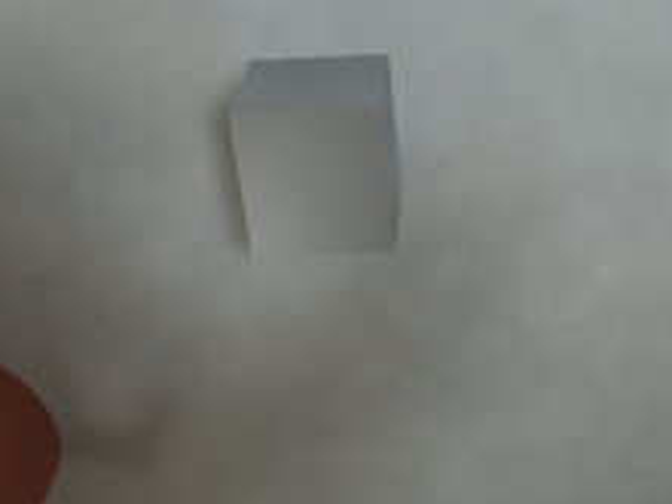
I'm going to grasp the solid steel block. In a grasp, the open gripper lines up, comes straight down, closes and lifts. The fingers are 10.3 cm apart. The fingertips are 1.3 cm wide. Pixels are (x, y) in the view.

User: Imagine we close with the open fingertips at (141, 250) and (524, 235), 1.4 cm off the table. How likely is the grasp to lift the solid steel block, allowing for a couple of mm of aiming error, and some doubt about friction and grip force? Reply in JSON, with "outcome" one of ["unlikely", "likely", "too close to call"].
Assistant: {"outcome": "too close to call"}
